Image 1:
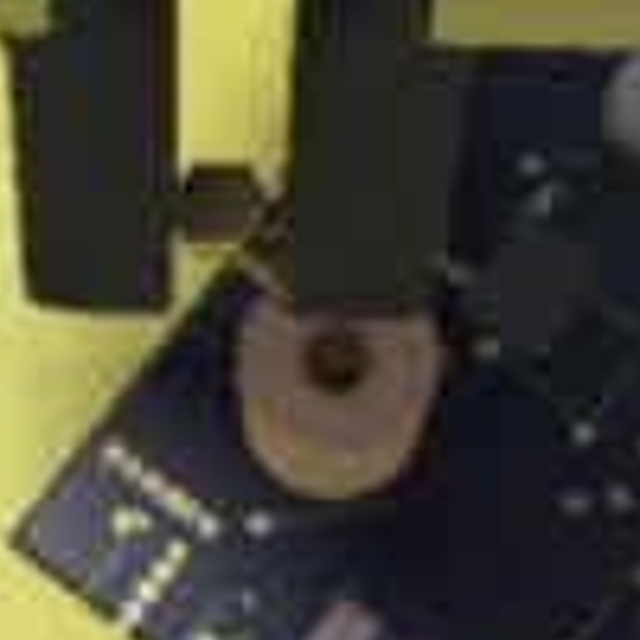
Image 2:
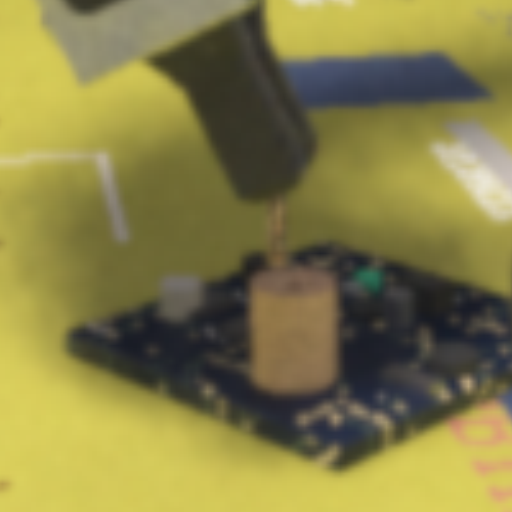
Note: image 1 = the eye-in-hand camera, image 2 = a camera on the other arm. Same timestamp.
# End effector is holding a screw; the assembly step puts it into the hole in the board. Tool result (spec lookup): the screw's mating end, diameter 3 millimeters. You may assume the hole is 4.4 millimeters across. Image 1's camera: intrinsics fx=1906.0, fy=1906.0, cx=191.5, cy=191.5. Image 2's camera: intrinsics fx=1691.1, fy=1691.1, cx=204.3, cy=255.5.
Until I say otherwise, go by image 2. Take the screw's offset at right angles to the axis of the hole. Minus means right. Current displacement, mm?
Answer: 2.2 mm
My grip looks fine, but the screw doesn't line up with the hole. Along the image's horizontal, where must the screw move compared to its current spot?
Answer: To the right of it.
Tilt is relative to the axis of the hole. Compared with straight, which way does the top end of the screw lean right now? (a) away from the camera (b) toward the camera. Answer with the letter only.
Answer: b
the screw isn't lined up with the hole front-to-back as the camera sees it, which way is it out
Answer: forward, toward the camera
